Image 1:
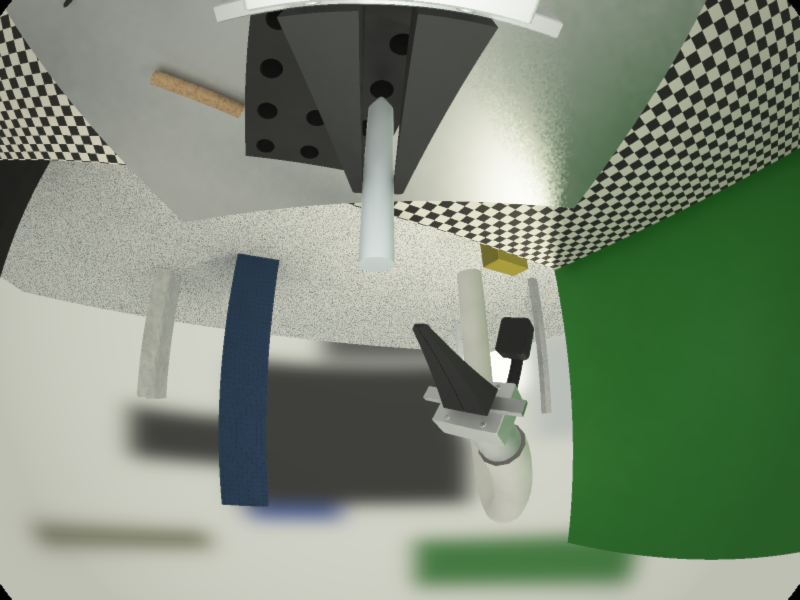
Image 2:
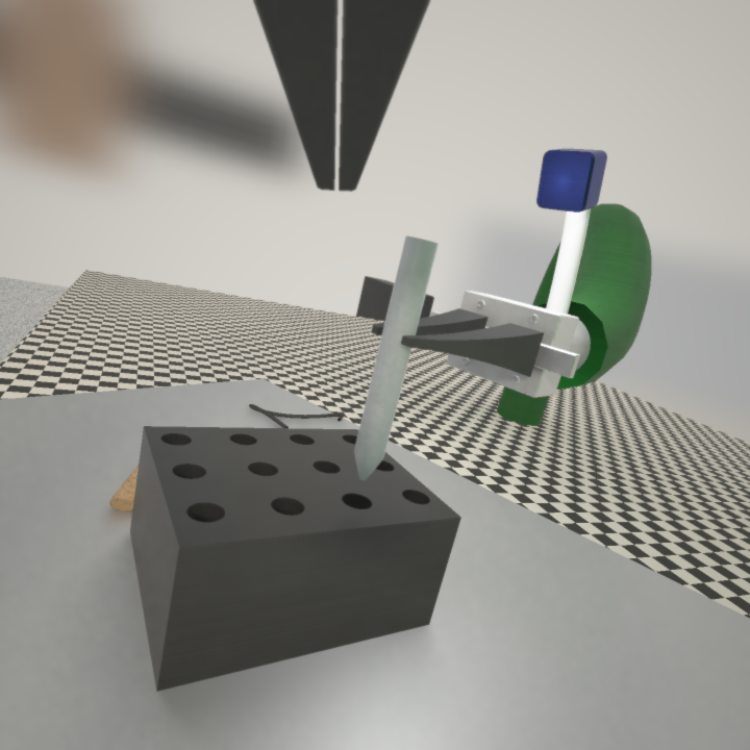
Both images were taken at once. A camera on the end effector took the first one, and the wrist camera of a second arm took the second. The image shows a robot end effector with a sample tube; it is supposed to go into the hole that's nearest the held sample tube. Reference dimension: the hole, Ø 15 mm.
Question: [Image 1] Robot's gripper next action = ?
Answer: It's lined up and straight, so push it straight in.
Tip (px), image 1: (381, 99)
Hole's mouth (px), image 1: (381, 89)
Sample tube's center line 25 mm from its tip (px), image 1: (380, 123)
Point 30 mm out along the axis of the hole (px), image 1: (380, 116)
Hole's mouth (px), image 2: (356, 501)
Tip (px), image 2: (362, 478)
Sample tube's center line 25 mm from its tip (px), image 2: (374, 430)
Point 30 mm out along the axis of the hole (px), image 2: (370, 443)
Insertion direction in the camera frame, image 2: [-0.22, 0.95, 0.23]
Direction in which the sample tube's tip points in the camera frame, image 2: [-0.23, 0.95, 0.23]
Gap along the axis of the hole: 11.9 mm
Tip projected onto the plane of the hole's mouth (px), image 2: (357, 501)
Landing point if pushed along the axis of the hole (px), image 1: (381, 89)
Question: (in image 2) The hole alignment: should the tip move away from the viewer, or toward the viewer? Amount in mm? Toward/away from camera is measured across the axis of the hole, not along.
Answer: 0.3 mm toward
